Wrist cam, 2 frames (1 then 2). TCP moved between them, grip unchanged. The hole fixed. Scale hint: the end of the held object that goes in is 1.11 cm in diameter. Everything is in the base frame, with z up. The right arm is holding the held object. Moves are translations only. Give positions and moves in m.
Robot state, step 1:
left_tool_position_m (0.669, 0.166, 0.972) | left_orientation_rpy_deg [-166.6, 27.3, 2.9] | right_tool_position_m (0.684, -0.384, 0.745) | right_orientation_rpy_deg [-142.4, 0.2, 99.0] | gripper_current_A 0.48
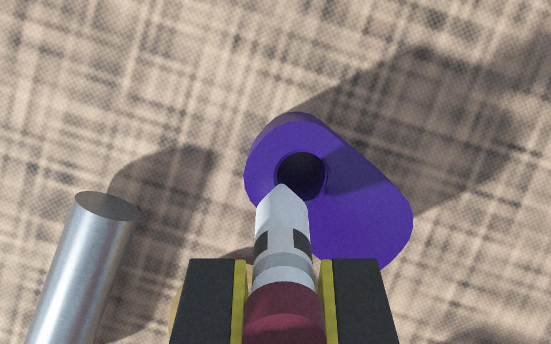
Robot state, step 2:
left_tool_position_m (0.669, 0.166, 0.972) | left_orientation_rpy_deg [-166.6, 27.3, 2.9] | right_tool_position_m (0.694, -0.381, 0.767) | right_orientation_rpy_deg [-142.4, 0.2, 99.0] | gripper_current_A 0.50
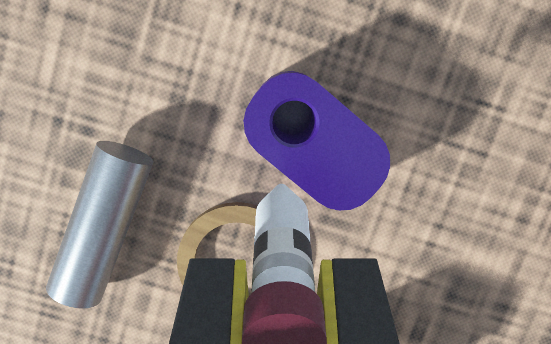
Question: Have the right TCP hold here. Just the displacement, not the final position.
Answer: (0.000, 0.000, 0.000)
